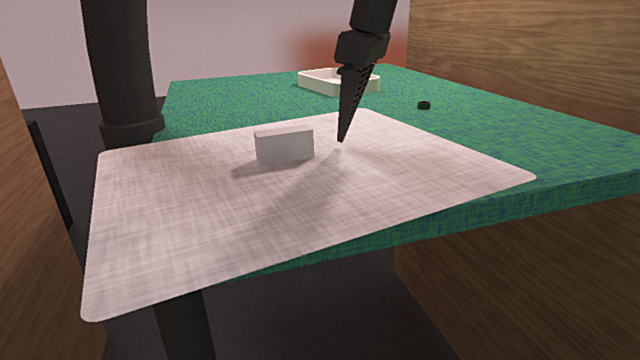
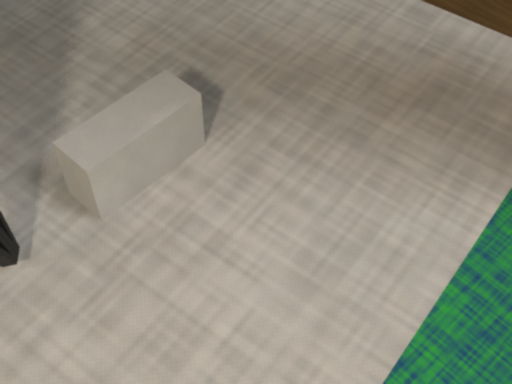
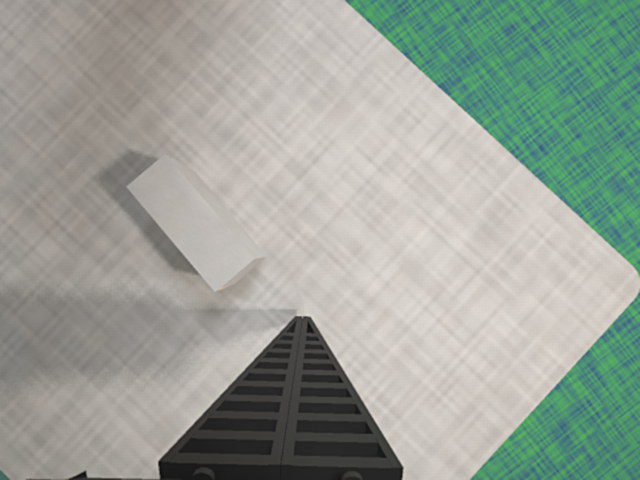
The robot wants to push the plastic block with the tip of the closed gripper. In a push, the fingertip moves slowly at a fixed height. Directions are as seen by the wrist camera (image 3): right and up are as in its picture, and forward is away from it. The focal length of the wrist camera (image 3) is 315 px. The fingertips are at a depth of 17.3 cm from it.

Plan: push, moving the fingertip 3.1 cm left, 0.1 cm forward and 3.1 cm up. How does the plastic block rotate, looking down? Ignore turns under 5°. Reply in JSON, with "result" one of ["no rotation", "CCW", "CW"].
{"result": "no rotation"}

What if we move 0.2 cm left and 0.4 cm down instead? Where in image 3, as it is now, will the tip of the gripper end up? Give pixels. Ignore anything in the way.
[299, 328]

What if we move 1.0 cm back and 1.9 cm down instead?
[301, 364]
